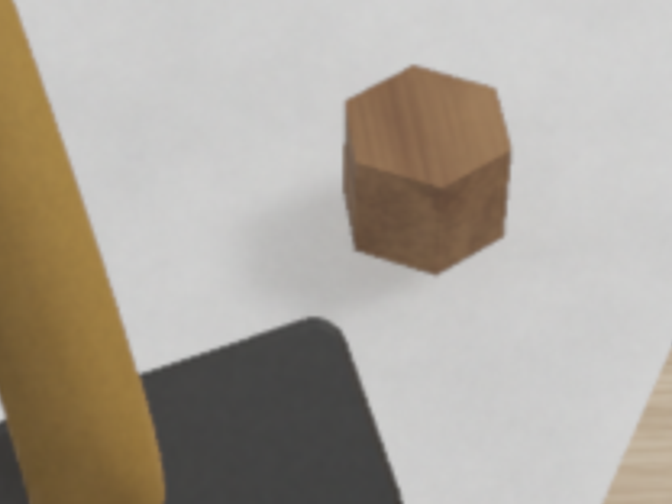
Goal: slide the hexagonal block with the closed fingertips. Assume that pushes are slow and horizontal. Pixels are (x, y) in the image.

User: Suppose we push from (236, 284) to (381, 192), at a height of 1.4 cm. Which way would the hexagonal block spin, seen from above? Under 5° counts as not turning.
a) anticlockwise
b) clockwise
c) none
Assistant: c
